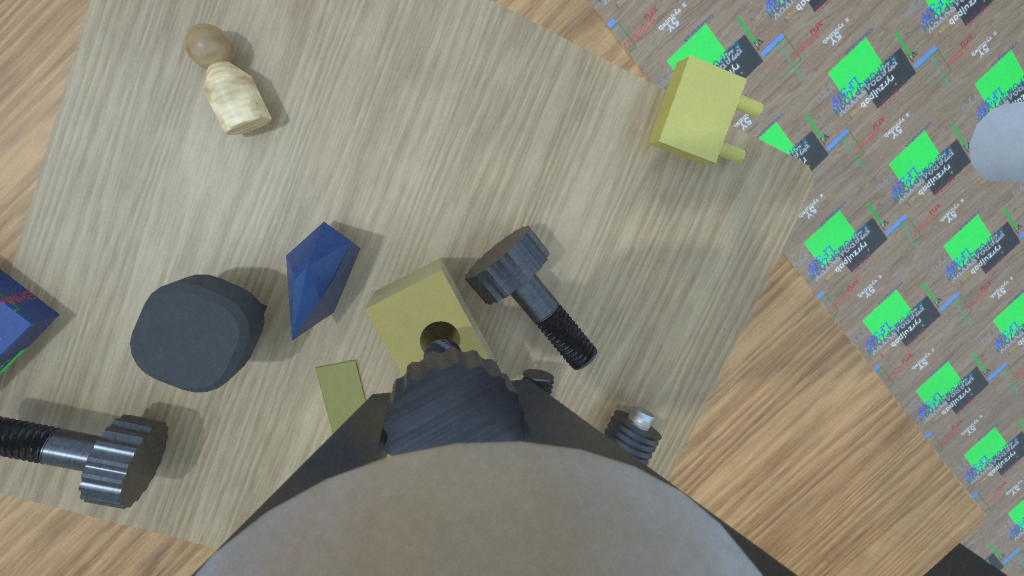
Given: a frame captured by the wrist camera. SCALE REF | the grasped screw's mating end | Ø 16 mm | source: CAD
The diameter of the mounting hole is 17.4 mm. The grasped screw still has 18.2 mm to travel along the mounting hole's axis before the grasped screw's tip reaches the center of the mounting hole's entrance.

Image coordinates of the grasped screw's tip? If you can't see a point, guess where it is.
[442, 357]

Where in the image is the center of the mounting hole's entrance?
[440, 340]

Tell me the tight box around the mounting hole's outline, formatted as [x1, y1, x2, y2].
[419, 321, 460, 359]

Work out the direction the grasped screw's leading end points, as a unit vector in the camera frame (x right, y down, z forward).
[-0.18, -0.16, 0.97]

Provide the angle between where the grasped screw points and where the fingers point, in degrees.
3 degrees

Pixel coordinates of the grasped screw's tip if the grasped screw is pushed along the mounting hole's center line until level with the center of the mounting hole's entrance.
[442, 343]

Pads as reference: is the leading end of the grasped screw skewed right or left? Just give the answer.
left

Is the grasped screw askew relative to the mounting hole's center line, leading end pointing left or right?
left

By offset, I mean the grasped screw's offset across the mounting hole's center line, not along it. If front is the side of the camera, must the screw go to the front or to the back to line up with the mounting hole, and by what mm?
To the front, 1.5 mm.

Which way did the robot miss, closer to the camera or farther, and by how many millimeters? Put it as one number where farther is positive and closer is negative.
+1.5 mm

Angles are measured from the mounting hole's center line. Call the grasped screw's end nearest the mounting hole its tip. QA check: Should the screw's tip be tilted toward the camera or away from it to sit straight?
The tip should be tilted 2° toward the camera.

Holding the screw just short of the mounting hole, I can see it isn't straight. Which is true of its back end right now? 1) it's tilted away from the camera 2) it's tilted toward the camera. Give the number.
2
